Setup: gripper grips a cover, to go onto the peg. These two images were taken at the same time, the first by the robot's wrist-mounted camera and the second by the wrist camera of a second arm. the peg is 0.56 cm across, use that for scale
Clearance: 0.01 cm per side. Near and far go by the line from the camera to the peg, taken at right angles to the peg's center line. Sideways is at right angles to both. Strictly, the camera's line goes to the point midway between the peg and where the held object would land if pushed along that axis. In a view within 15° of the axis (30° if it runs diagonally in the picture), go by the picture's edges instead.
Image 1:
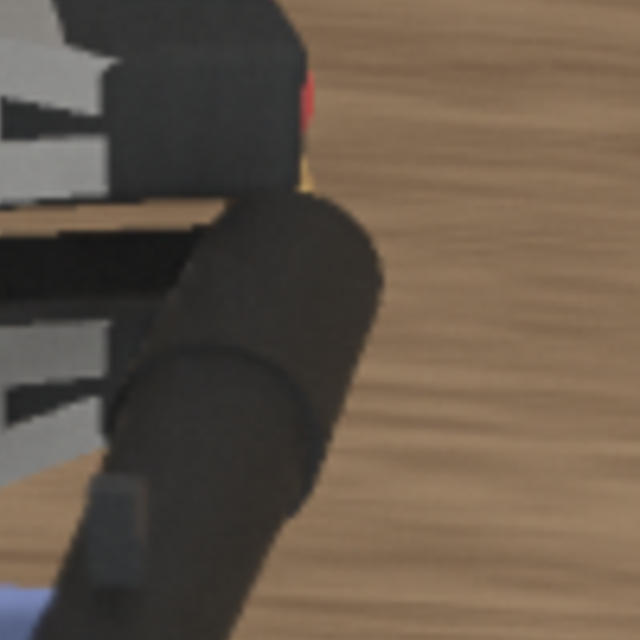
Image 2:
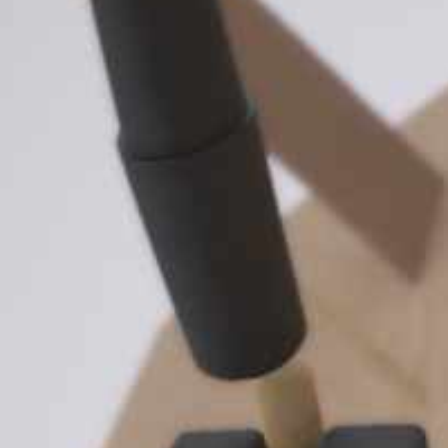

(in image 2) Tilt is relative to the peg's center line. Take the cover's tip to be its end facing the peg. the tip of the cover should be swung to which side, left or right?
left
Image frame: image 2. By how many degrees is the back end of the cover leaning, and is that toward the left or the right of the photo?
4°, toward the left.
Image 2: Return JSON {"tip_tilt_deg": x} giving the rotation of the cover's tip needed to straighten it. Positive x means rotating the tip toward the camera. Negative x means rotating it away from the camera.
{"tip_tilt_deg": 15}
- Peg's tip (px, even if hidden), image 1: (300, 285)
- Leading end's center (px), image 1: (288, 277)
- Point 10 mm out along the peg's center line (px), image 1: (322, 349)
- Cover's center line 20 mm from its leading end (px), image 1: (220, 427)
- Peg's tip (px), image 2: (280, 368)
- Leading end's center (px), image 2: (249, 339)
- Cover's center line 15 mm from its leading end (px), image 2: (206, 197)
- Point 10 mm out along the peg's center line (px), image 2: (259, 264)
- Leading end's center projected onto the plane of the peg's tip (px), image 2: (257, 375)
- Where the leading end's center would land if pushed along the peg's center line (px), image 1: (281, 256)
